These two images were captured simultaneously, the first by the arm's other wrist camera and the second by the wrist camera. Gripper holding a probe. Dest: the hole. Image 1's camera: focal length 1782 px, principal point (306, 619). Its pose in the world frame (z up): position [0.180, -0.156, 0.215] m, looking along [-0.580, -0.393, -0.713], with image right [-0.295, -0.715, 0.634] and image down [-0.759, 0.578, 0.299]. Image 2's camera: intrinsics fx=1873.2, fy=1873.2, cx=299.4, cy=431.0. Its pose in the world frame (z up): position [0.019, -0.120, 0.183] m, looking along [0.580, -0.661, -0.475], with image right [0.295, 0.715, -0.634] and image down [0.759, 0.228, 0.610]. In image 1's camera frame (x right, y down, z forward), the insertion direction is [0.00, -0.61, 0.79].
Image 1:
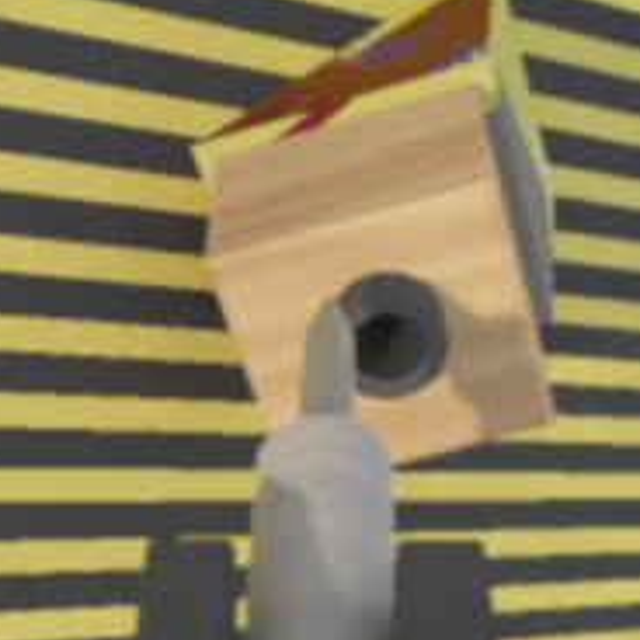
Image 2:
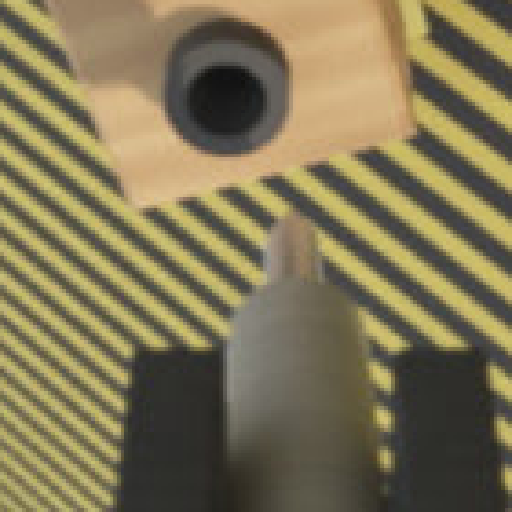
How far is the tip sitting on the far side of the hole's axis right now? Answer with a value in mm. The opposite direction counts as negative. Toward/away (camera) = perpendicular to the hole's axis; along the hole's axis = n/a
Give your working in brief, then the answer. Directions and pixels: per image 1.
Image 1: tip at (329, 297), hole at (388, 348)
Image 2: tip at (290, 211), hole at (226, 100)
Let g be the gap along the axis, d the offset away from image 1's camera, and s the offset to the right in image 1
s ≈ -5.4 mm
In image 1 it looks -5.1 mm out along the axis: 0.48 g + 0.88 d + 0.03 s = -5.1
In image 2 it looks 9.7 mm out along the axis: 0.46 g - 0.88 d + 0.13 s = 9.7
Solving: g = 5.8 mm, d = -8.8 mm
Answer: -8.8
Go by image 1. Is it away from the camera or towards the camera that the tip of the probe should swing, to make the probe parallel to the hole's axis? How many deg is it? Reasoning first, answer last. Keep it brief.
Tip at (329, 297)
30 mm back along its center line: (323, 503)
If it were straight, that would be at (333, 469)
The difference has a component of 34.8 px away from the camera
At about 10.29 px/mm, that's 34.8 / 10.29 = 3.4 mm
Its back end leans asin(3.4 / 30) = 7° that way, so its tip points towards the camera
Answer: away, 7°
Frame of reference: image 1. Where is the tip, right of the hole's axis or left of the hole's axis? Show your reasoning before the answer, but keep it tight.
Tip at (329, 297), hole at (388, 348)
Gap along the axis ≈ 5.8 mm
Pushed straight in, it lands at (328, 270)
Its miss has a component of 55.1 px left
Scale that way ≈ 10.17 px/mm
Offset = 55.1 / 10.17 = 5.4 mm
Answer: left
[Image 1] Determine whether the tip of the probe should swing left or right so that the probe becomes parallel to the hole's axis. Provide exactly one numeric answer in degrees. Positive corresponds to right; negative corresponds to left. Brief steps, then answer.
Tip at (329, 297)
30 mm back along its center line: (323, 503)
If it were straight, that would be at (333, 469)
The difference has a component of 12.5 px left
At about 12.25 px/mm, that's 12.5 / 12.25 = 1.0 mm
Its back end leans asin(1.0 / 30) = 2° that way, so its tip points right
Answer: -2
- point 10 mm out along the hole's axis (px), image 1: (391, 399)
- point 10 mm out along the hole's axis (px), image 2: (223, 153)
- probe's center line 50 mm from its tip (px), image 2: (306, 501)
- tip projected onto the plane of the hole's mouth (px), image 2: (290, 180)
